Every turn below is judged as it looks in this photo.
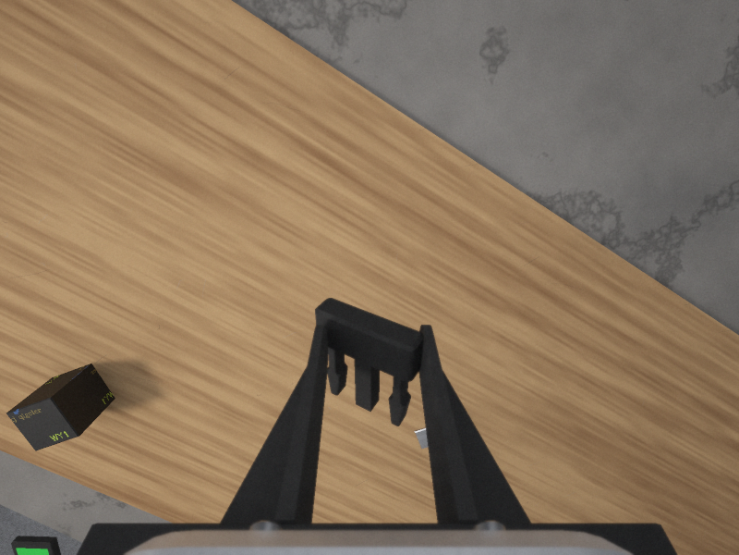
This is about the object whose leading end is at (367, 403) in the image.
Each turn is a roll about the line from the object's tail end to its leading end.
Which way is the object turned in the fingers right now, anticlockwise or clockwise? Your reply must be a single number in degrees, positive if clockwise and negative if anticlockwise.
+31.0

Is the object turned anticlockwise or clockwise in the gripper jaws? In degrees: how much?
31.0 degrees clockwise
